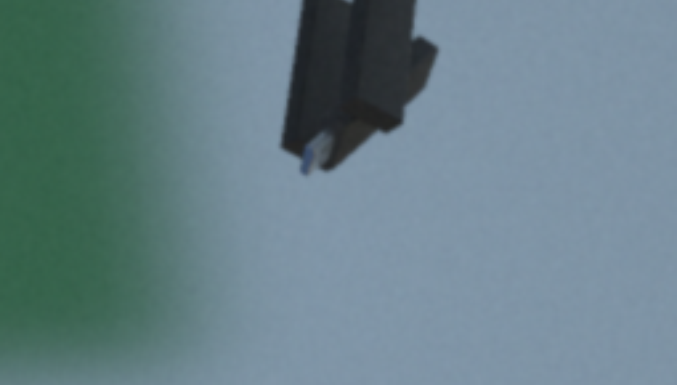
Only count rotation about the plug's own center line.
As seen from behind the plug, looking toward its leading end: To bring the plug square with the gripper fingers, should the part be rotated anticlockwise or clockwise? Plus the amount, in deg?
28° anticlockwise
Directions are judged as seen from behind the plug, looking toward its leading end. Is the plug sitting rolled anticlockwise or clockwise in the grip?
Clockwise
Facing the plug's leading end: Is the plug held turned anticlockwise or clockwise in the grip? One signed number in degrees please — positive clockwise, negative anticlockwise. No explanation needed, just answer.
-28
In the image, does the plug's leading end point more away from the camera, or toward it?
Toward
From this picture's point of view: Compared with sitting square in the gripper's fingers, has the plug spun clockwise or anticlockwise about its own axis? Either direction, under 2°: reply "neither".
Anticlockwise
